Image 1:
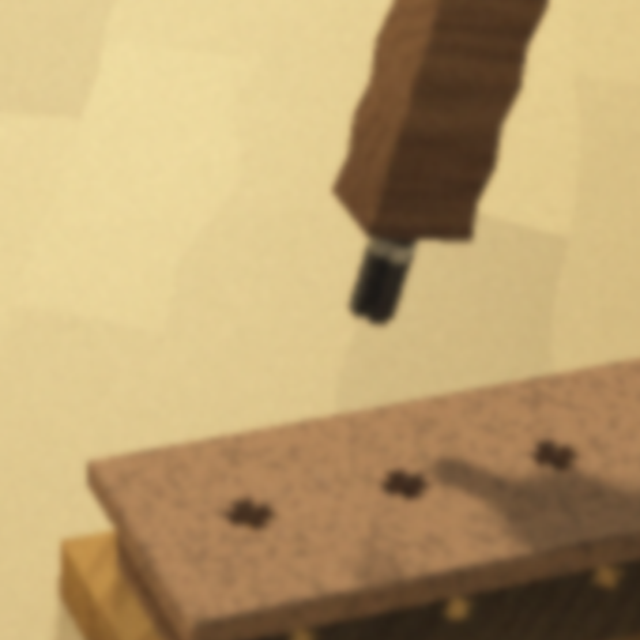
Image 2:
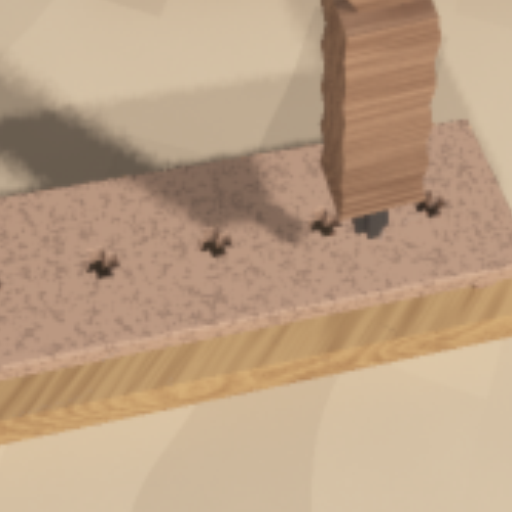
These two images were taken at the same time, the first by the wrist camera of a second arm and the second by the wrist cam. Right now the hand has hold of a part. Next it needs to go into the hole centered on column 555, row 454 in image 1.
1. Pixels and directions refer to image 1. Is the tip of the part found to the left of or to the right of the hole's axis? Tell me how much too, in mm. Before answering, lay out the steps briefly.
Tip at [370, 314], hole at [555, 454]
Gap along the axis ≈ 13.0 mm
Pushed straight in, it lands at [359, 426]
Its miss has a component of 198.3 px to the left
Scale that way ≈ 10.62 px/mm
Offset = 198.3 / 10.62 = 18.7 mm
Final answer: left, 18.7 mm

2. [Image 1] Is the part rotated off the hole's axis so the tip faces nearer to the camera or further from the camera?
nearer

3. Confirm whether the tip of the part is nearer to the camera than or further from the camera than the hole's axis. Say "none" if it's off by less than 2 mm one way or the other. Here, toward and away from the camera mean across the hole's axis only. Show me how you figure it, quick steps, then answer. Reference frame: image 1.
Image 1: tip at [370, 314], hole at [555, 454]
Image 2: tip at [369, 225], hole at [214, 241]
Let g be the gap along the axis, d the offset away from image 1's camera, and s the offset to the right in image 1
s ≈ -18.7 mm
In image 1 it looks 10.3 mm out along the axis: 0.82 g + 0.57 d + 0.02 s = 10.3
In image 2 it looks 7.0 mm out along the axis: 0.58 g - 0.82 d + 0.02 s = 7.0
Solving: g = 12.9 mm, d = 0.1 mm
Final answer: none

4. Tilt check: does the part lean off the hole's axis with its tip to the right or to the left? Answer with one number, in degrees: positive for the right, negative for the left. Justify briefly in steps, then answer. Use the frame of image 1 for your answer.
Tip at [370, 314]
30 mm back along its center line: [458, 30]
If it were straight, that would be at [398, 33]
The difference has a component of 58.0 px to the right
At about 11.31 px/mm, that's 58.0 / 11.31 = 5.1 mm
Its top leans asin(5.1 / 30) = 10° that way, so its tip points to the left
Final answer: -10
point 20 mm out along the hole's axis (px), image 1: [580, 278]
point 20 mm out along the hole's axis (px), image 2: [237, 152]
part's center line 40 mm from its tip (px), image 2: [379, 34]
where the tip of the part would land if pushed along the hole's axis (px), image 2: [349, 280]
